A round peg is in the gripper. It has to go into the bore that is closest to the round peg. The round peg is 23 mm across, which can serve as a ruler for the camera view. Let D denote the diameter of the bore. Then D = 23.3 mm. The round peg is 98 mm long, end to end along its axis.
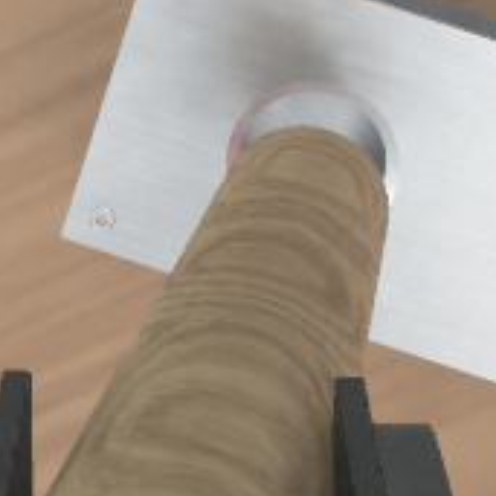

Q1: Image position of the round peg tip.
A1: [304, 206]

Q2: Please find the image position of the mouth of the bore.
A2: [312, 165]

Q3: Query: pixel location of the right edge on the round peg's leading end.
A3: [389, 211]

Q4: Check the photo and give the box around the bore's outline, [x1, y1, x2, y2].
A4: [238, 94, 386, 236]

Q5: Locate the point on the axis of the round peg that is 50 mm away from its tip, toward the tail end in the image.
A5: [246, 369]

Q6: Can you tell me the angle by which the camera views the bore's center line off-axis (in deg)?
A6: 18°

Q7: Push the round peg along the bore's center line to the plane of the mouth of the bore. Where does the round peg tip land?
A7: [305, 146]

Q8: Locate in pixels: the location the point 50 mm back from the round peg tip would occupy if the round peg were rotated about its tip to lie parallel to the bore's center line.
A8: [302, 375]

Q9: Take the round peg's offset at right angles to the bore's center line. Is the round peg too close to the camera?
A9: Yes.

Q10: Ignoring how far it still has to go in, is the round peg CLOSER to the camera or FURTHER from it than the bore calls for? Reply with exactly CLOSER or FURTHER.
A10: CLOSER

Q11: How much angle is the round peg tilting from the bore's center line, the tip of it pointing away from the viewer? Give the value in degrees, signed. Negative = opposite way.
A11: 0

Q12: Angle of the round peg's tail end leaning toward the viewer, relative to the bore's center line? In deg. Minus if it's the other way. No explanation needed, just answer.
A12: 0

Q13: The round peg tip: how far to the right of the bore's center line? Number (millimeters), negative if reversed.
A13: -1.1

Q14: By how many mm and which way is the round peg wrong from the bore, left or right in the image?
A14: 1.1 mm left

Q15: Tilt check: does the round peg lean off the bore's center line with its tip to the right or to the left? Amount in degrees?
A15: Right, 7°

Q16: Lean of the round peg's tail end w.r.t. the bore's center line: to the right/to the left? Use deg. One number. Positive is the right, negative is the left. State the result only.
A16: -7
